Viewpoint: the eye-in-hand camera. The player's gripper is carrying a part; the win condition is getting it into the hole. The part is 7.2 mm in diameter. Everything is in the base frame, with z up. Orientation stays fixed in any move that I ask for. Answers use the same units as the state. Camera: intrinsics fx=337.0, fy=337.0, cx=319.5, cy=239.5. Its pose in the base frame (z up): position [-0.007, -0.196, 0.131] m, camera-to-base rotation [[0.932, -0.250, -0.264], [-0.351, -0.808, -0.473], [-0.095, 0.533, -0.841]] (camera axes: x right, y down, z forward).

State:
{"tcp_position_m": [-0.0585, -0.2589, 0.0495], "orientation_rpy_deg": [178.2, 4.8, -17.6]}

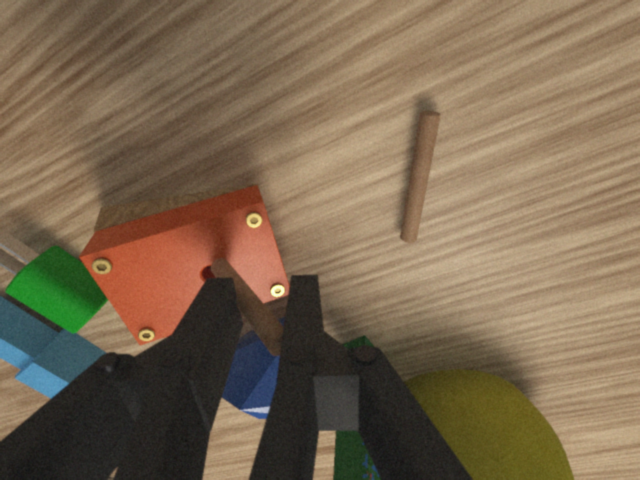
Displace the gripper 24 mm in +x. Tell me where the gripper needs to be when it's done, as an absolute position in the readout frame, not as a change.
[-0.0345, -0.2589, 0.0495]
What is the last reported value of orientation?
[178.2, 4.8, -17.6]
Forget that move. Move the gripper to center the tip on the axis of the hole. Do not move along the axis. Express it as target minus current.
[-0.0045, -0.0024, 0.0016]
